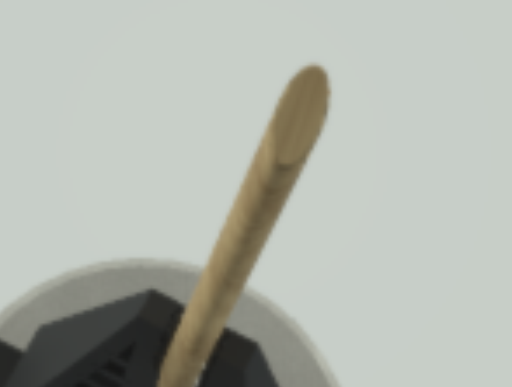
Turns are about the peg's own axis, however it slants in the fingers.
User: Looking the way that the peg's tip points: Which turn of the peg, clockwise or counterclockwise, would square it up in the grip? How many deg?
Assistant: Counterclockwise, 7.6°

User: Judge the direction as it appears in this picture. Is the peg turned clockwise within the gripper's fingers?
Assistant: No

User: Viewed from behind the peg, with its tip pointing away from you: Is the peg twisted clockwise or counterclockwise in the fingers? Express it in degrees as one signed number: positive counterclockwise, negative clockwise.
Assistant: -7.6

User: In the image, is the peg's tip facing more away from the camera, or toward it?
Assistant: Toward
